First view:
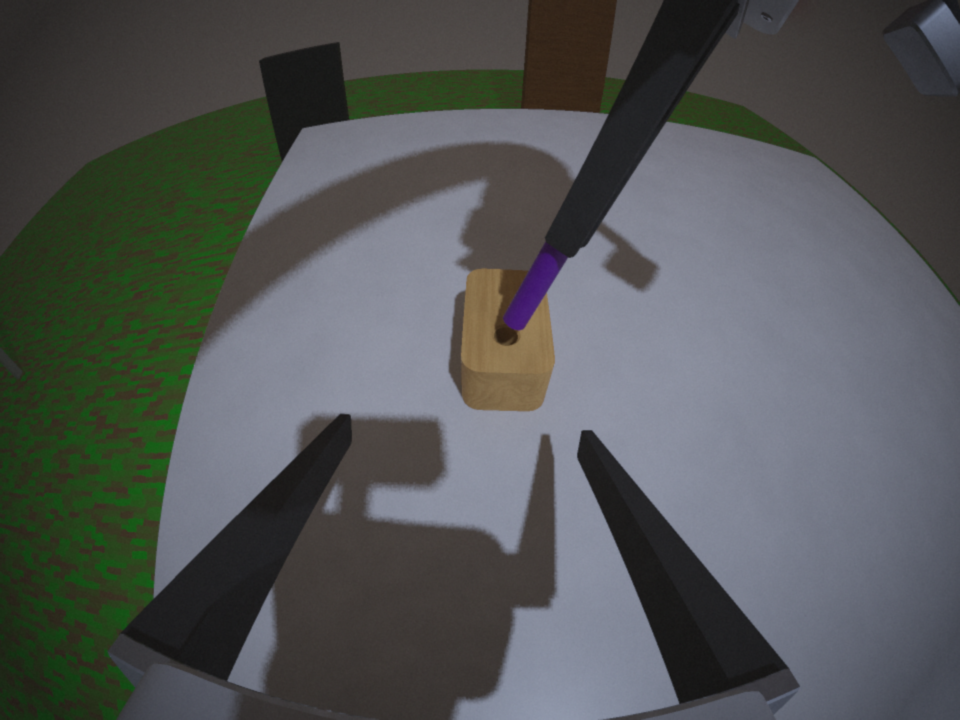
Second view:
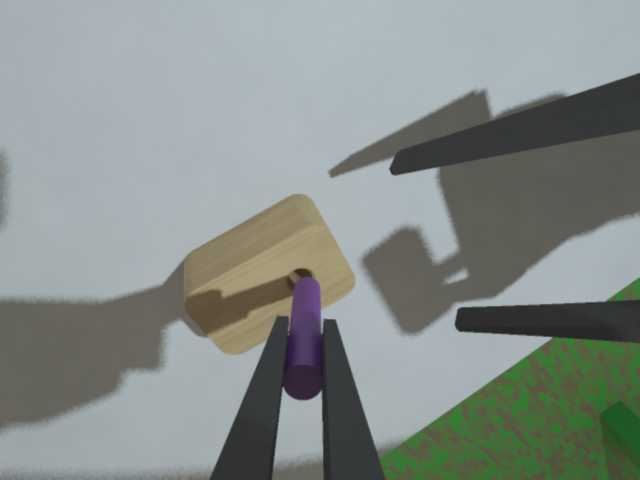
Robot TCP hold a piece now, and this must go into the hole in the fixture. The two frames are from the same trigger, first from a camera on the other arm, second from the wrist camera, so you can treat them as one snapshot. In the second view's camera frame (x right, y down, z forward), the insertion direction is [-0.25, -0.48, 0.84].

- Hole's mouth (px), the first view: (506, 334)
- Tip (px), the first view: (514, 321)
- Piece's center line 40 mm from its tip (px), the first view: (552, 257)
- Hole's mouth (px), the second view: (300, 280)
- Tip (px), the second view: (307, 289)
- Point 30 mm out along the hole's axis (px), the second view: (315, 319)
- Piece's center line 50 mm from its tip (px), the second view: (304, 340)
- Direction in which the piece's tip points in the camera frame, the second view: [-0.01, -0.26, 0.97]
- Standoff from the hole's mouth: 12.5 mm
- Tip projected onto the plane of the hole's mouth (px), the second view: (301, 274)
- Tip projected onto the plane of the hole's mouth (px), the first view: (512, 337)

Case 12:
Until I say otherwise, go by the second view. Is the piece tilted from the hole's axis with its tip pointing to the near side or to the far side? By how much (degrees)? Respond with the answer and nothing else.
Far side, 18.7°

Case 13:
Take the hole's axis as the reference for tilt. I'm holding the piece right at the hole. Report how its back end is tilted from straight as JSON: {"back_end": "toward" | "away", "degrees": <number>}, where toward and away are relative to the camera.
{"back_end": "toward", "degrees": 18.7}

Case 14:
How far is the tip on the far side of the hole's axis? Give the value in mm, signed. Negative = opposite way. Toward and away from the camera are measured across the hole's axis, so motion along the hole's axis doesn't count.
-3.3

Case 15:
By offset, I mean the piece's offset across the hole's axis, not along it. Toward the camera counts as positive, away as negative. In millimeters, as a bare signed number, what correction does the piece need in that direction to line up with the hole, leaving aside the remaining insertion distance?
-3.3

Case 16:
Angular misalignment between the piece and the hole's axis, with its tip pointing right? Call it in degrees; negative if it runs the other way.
8.6

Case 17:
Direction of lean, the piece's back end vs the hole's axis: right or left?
Left
